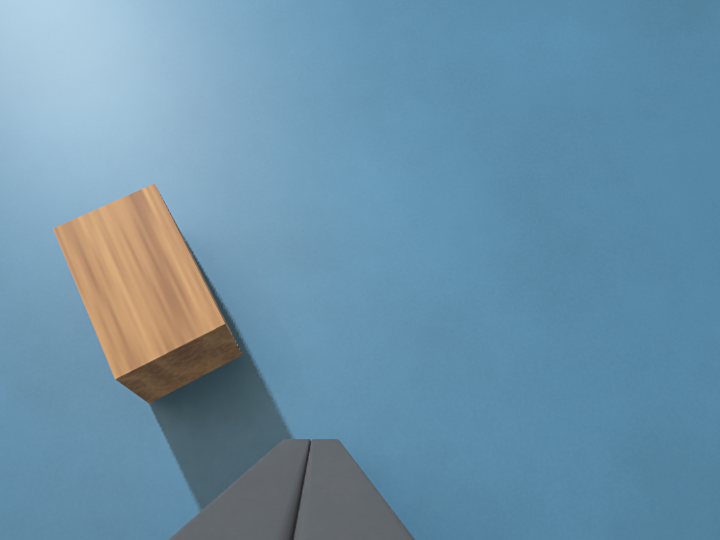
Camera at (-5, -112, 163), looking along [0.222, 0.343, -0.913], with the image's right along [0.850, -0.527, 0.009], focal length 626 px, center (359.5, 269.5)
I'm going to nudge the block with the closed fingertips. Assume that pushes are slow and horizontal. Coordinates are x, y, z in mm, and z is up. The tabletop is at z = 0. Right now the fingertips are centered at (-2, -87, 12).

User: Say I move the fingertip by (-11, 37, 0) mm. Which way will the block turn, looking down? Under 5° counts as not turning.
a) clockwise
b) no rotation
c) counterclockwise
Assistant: b

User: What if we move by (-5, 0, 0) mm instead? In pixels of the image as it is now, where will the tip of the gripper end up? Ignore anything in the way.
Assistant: (292, 458)
